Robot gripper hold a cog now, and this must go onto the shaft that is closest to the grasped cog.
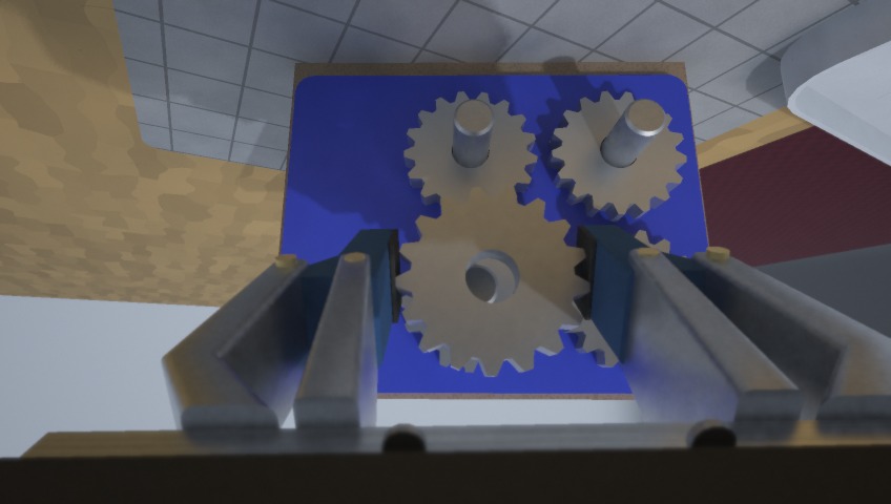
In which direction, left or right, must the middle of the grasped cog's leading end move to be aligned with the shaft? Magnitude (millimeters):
Left, 3 mm
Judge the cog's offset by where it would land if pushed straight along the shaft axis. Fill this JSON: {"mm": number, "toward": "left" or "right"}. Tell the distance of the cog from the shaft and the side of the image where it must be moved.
{"mm": 3, "toward": "left"}
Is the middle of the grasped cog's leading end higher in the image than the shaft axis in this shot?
No
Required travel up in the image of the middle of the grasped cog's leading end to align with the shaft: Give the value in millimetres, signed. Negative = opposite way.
1
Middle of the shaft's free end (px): [476, 286]
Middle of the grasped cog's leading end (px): [489, 283]
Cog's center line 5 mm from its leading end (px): [490, 279]
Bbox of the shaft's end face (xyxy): [457, 267, 495, 305]
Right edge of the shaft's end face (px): [495, 286]
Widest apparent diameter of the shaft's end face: 39 px
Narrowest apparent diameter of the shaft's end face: 38 px
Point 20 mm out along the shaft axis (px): [480, 273]
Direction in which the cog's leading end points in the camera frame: [0.00, 0.27, 0.96]
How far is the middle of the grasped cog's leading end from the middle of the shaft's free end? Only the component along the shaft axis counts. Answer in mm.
Can't tell exactly when looking along the axis: roughly 3 to 19 mm. A side view would settle it.
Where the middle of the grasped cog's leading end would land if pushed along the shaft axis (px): [486, 288]
